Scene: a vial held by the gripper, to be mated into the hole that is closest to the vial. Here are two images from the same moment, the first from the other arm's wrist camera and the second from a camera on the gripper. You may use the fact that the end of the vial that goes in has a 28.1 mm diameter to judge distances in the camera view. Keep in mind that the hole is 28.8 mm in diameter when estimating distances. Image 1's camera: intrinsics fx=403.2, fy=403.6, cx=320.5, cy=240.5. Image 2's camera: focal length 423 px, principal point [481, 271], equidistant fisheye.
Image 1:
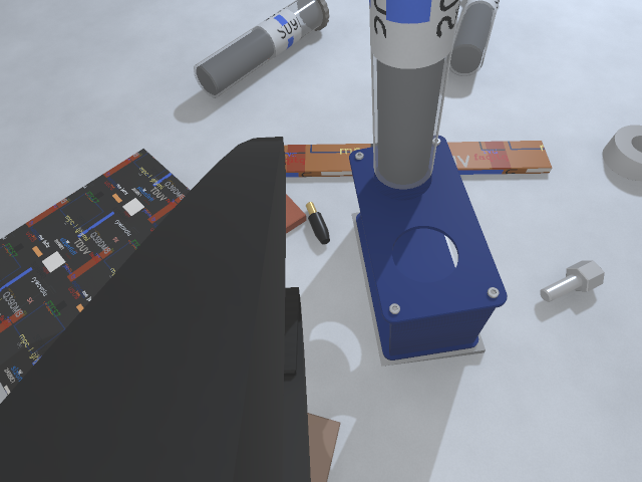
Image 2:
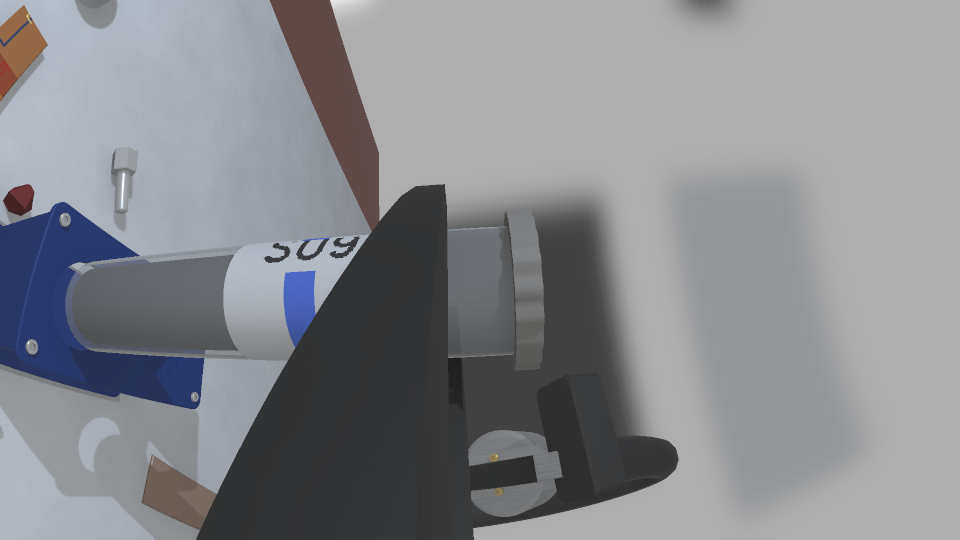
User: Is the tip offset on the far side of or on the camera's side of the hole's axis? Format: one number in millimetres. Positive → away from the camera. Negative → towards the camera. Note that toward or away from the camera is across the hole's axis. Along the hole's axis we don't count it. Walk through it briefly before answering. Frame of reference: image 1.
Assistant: Image 1: tip at [403, 167], hole at [402, 177]
Image 2: tip at [96, 306], hole at [84, 306]
Let g be the gap along the axis, d the offset away from image 1's camera, and s the offset to the right in image 1
s ≈ 0.0 mm
In image 1 it looks 4.6 mm out along the axis: 0.63 g + 0.77 d = 4.6
In image 2 it looks 4.2 mm out along the axis: 0.58 g - 0.67 d + 0.47 s = 4.2
Solving: g = 7.3 mm, d = 0.0 mm
Answer: 0.0
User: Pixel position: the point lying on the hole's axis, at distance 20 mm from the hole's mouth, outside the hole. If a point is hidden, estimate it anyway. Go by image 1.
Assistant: [404, 148]
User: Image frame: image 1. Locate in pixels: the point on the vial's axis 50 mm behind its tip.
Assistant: [408, 80]
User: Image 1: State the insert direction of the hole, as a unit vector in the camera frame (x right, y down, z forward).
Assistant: [0.14, 0.51, 0.85]
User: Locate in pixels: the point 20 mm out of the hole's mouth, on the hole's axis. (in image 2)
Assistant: [119, 306]
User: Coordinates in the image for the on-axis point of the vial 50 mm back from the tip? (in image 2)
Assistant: [207, 303]
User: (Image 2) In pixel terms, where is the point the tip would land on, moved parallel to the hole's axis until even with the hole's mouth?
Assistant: [84, 306]
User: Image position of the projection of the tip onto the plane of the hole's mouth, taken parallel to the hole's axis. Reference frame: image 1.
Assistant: [402, 177]
